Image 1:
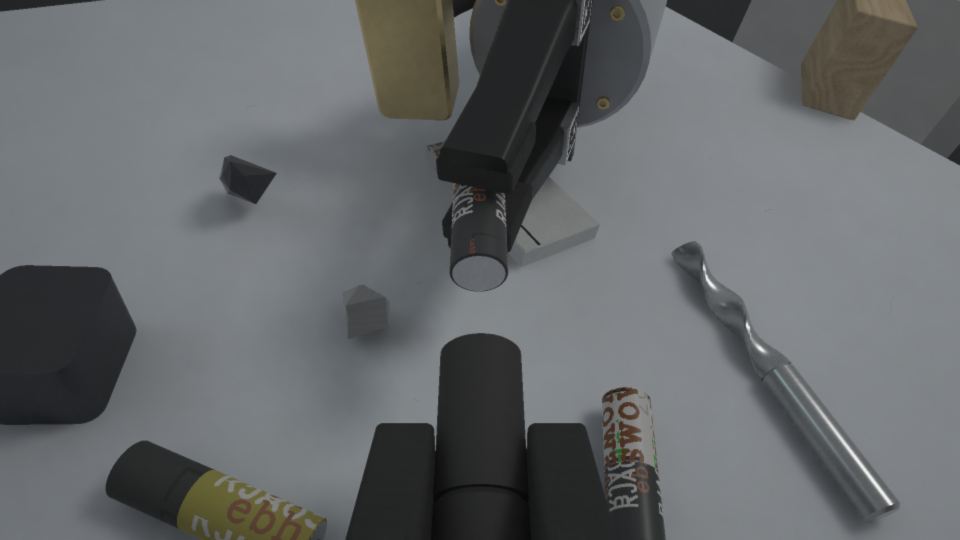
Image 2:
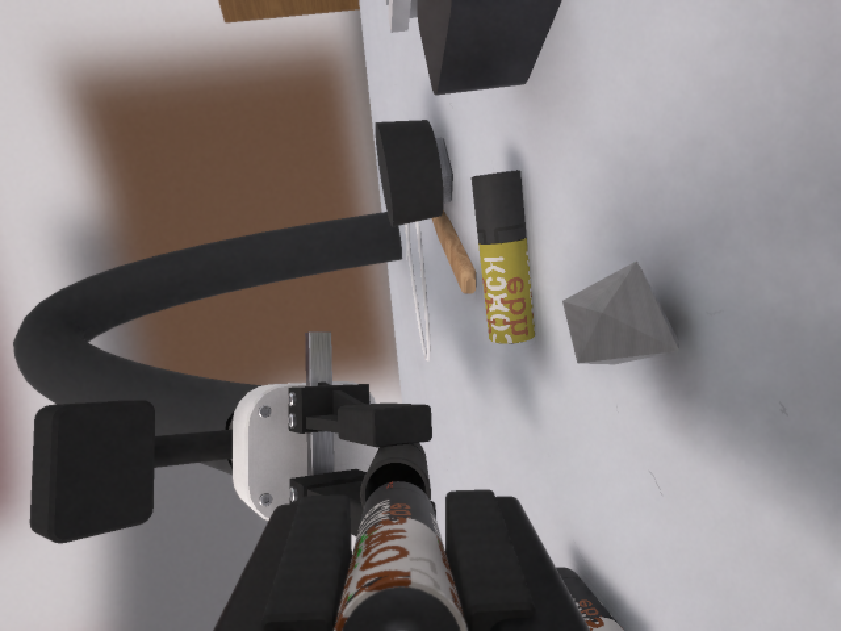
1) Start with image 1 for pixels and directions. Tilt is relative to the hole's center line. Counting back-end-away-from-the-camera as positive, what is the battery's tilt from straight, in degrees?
2 degrees

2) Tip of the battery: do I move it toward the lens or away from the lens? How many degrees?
Away from the lens, 2°

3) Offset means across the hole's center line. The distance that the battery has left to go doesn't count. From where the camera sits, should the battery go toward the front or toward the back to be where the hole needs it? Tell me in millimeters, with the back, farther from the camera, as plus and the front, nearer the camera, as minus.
-1.4 mm

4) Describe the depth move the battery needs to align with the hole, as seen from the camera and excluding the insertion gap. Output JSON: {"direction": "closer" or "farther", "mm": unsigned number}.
{"direction": "closer", "mm": 1.4}
